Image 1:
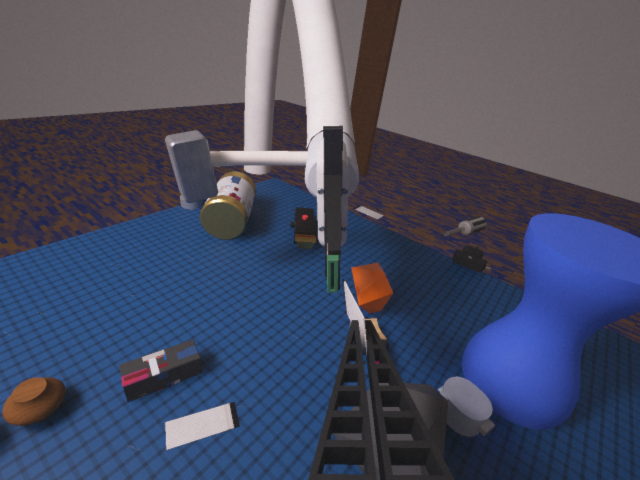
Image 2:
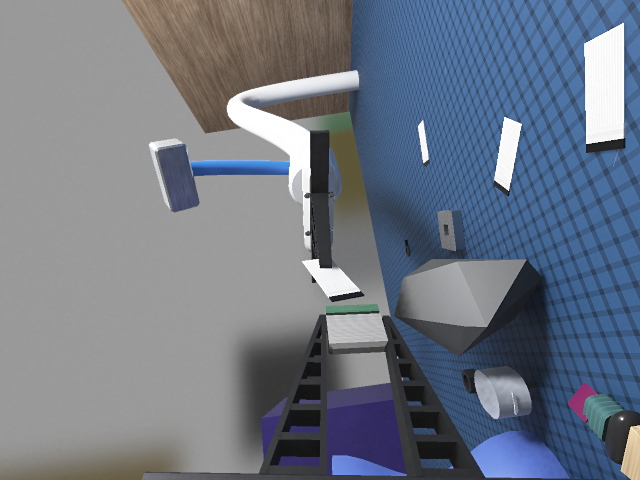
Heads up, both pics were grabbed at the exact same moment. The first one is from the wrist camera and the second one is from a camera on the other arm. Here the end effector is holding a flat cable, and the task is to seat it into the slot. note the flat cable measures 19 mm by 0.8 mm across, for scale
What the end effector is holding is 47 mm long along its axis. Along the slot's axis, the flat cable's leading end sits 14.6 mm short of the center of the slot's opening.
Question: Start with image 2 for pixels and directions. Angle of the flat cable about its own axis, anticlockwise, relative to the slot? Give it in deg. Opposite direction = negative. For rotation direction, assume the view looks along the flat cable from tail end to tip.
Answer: 5
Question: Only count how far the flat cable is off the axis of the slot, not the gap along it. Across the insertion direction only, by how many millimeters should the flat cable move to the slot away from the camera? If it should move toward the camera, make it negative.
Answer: -6.6 mm
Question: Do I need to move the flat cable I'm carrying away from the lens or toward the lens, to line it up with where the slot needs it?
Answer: I need to move it toward the lens.
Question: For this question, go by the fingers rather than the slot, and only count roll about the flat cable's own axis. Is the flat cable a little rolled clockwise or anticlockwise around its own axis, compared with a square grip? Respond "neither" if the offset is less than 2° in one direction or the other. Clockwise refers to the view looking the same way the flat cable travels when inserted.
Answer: anticlockwise
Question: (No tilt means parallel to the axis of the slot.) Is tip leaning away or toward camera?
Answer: toward
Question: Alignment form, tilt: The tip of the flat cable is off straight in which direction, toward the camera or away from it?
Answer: The tip is off straight by 5° toward the camera.
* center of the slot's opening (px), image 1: (332, 276)
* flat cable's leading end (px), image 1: (344, 294)
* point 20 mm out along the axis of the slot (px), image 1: (333, 299)
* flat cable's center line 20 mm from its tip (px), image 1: (352, 310)
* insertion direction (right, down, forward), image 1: [0.02, -0.53, 0.85]
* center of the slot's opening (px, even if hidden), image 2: (350, 309)
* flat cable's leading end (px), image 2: (348, 298)
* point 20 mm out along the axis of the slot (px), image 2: (345, 282)
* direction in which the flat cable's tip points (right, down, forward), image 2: [0.37, 0.38, -0.85]
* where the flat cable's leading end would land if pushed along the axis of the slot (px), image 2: (352, 319)
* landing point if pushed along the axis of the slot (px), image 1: (343, 278)
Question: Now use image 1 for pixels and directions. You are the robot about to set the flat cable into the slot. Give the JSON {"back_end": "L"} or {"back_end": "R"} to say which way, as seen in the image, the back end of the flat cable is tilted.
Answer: {"back_end": "R"}
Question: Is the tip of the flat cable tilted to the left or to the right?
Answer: The tip is tilted to the left.
